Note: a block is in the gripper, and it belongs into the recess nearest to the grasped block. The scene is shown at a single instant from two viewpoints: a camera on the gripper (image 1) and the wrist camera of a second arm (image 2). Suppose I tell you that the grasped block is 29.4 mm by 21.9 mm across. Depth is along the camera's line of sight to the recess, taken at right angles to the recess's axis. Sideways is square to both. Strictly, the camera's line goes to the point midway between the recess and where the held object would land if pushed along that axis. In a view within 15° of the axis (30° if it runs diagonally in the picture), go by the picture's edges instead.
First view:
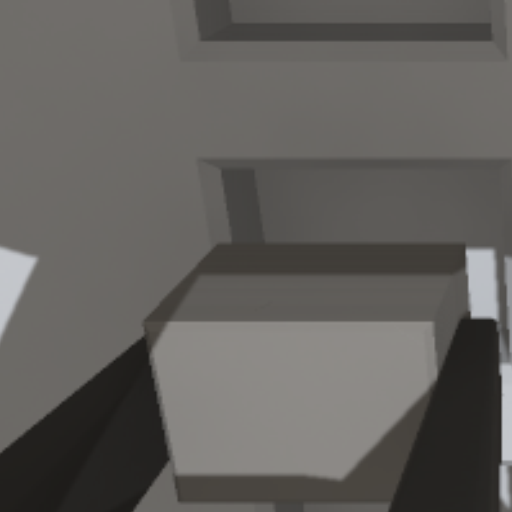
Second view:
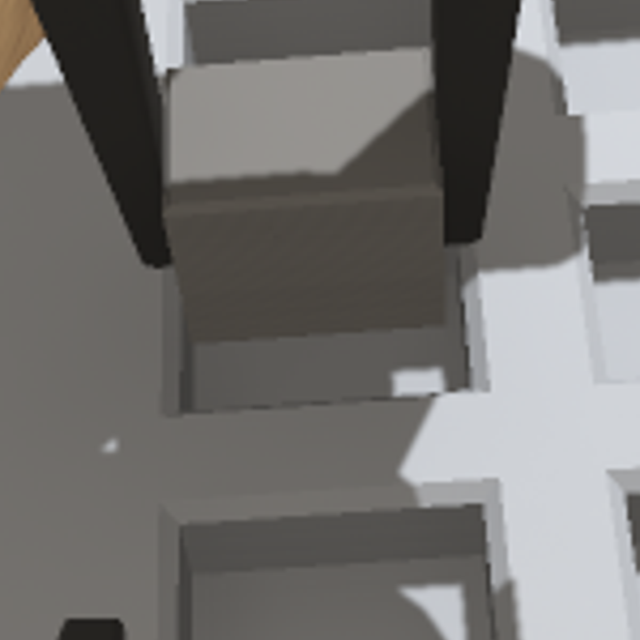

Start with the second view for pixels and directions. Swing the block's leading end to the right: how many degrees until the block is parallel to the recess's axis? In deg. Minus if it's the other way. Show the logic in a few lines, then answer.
Leading end at (316, 266)
20 mm back along its center line: (301, 145)
If it were straight, that would be at (301, 145)
The difference has a component of 0.1 px to the right
At about 9.2 px/mm, that's 0.1 / 9.2 = 0.0 mm
Its tail end leans asin(0.0 / 20) = 0° that way
Answer: 0

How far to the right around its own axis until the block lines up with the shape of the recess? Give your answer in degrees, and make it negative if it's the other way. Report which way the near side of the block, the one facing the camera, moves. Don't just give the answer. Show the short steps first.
Across its leading end, its midline runs from (199, 275) to (433, 258)
Matched to the recess, that would run from (199, 275) to (433, 258)
So it's rolled about 0°
Answer: 0

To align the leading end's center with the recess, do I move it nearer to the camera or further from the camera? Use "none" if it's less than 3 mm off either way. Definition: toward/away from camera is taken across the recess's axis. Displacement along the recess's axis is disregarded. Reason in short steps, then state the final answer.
The second view: leading end at (316, 266), recess at (320, 300)
The first view: leading end at (353, 323), recess at (367, 276)
Let g be the gap along the axis, d the offset away from the second view's camera, and s the offset to the right in the second view
s ≈ 0.0 mm
In the second view it looks 4.0 mm out along the axis: 0.64 g + 0.77 d = 4.0
In the first view it looks 5.9 mm out along the axis: 0.45 g - 0.72 d - 0.53 s = 5.9
Solving: g = 9.2 mm, d = -2.4 mm
Answer: none

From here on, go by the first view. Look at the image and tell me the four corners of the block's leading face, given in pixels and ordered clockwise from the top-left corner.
(228, 247), (459, 247), (470, 395), (252, 395)

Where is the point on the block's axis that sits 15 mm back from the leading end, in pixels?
(319, 381)

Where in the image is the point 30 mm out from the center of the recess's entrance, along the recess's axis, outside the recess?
(301, 388)

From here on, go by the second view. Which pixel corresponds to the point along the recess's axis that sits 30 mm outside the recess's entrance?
(299, 123)

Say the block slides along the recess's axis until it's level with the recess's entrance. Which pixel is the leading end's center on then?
(322, 315)

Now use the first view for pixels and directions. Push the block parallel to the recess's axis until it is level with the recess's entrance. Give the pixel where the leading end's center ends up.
(370, 293)

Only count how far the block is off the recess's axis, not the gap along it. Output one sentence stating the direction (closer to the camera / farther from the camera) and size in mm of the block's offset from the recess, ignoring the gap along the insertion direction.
The block is 2.0 mm farther from the camera.

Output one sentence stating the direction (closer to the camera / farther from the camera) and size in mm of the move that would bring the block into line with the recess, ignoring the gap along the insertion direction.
Move it 2.0 mm closer to the camera.
